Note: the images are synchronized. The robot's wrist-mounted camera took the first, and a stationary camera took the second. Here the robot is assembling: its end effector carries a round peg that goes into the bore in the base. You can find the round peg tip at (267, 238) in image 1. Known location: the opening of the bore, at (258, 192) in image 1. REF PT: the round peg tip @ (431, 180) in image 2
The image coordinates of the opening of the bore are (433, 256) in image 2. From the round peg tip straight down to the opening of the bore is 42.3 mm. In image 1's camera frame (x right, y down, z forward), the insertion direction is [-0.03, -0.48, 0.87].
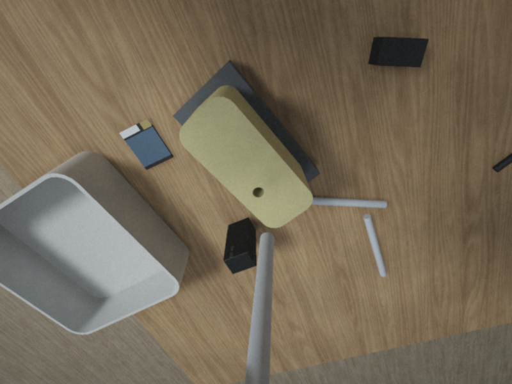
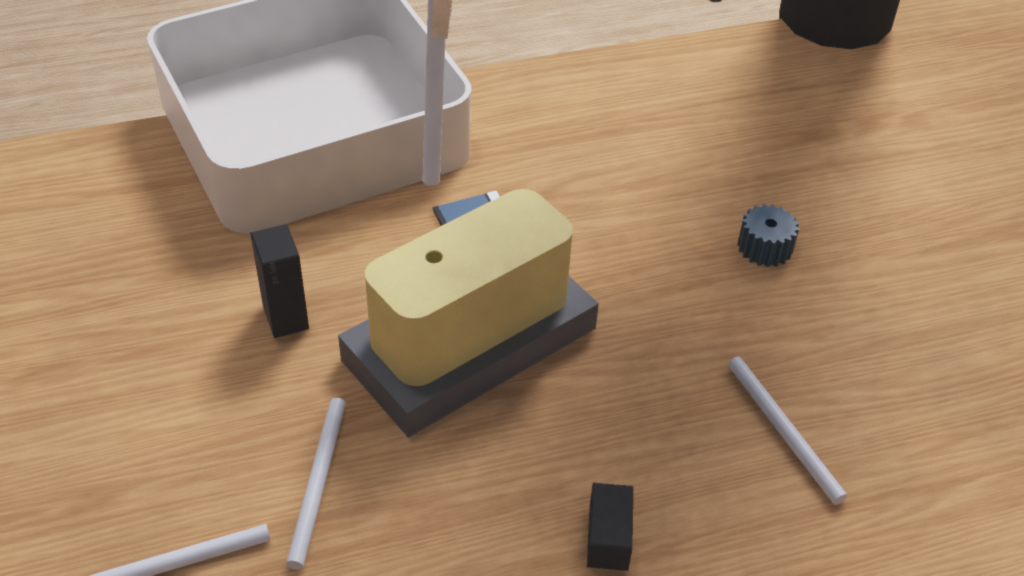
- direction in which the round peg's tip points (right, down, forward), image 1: [0.06, -0.45, 0.89]
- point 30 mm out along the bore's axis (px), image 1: (259, 222)
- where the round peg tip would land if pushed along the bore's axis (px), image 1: (263, 192)

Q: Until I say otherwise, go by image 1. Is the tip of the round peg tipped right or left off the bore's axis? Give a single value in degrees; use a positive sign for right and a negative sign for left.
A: 5

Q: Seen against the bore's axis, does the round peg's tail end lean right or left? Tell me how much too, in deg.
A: 5° left

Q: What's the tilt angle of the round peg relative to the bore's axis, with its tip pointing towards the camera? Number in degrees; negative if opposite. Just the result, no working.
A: -2
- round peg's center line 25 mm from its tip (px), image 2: (433, 122)
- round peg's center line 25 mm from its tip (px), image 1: (264, 279)
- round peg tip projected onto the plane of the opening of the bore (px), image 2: (433, 262)
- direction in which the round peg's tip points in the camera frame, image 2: [-0.07, 0.74, 0.67]
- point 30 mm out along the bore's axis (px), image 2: (432, 199)
